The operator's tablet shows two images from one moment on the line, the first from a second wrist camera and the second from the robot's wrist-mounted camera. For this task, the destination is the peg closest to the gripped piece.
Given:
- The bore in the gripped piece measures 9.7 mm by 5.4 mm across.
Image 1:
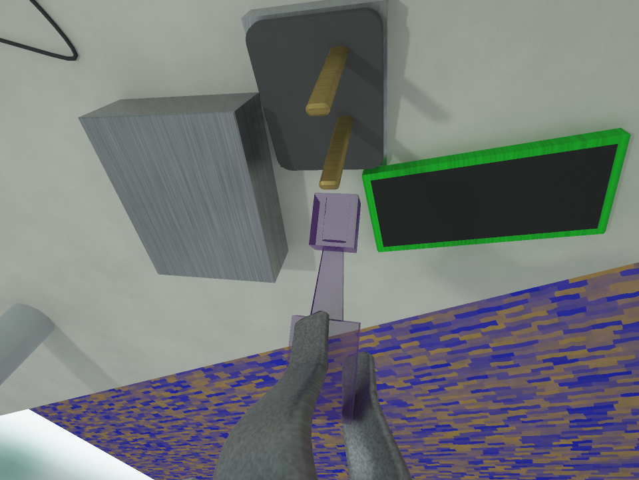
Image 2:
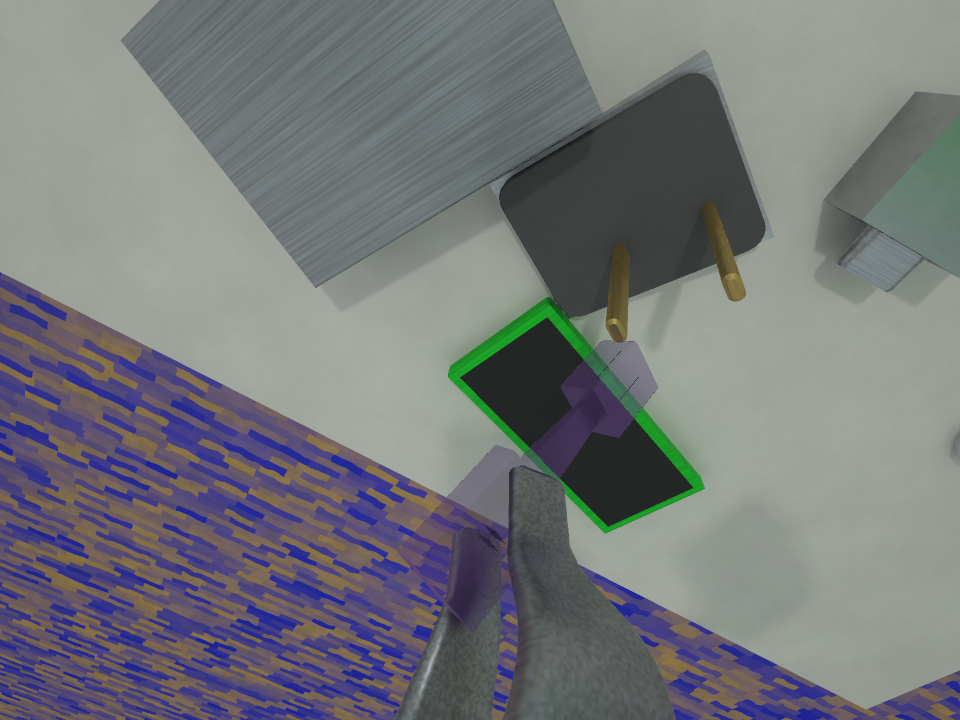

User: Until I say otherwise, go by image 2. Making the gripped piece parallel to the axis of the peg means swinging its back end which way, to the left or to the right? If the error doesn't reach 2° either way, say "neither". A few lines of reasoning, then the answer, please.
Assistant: Leading end at [629, 363]
50 mm back along its center line: [522, 490]
If it were straight, that would be at [626, 499]
The difference has a component of 109.0 px to the left
At about 4.39 px/mm, that's 109.0 / 4.39 = 24.8 mm
Its back end leans asin(24.8 / 50) = 30° that way, so its leading end points to the right
Answer: right
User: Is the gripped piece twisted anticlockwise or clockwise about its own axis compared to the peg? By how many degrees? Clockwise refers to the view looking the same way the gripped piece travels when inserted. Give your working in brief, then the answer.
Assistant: Across its leading end, its midline runs from [618, 340] to [641, 386]
Matched to the peg, that would run from [617, 340] to [641, 386]
So it's rolled about 1° clockwise
Answer: clockwise, 1°
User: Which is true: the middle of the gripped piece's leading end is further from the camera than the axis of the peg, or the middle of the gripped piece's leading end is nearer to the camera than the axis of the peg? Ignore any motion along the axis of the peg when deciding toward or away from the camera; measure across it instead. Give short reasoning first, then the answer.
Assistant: Image 2: leading end at [629, 363], peg at [616, 332]
Image 1: leading end at [338, 198], peg at [328, 187]
Let g be the gap along the axis, d the offset away from image 2's camera, and s the offset to the right in image 2
s ≈ 4.3 mm
In image 2 it looks 8.8 mm out along the axis: 0.53 g + 0.85 d - 0.02 s = 8.8
In image 1 it looks 4.8 mm across the axis (right is positive): 0.99 d + 0.14 s = 4.8
Solving: g = 10.0 mm, d = 4.2 mm
Answer: further
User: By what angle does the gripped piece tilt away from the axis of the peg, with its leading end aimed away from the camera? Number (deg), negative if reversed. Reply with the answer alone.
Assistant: -13
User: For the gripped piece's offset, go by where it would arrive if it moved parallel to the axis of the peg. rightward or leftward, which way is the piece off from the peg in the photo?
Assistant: rightward
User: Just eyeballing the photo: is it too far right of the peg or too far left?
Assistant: It's too far right.
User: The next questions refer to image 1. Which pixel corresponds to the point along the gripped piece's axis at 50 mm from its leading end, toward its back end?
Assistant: [325, 325]
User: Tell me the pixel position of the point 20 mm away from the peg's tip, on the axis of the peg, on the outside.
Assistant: [320, 219]
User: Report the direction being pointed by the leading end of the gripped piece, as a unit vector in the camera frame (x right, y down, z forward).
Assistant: [0.10, -0.98, 0.17]
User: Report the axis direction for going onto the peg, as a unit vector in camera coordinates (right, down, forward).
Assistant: [0.17, -0.73, 0.66]
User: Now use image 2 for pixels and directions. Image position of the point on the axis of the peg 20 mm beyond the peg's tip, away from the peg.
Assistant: [613, 371]
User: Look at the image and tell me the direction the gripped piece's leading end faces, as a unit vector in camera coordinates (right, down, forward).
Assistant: [0.66, -0.63, 0.41]
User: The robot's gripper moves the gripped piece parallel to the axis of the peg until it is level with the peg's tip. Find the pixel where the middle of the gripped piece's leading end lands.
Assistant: [630, 345]
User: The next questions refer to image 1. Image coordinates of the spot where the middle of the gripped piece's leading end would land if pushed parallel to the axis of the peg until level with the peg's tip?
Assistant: [341, 183]
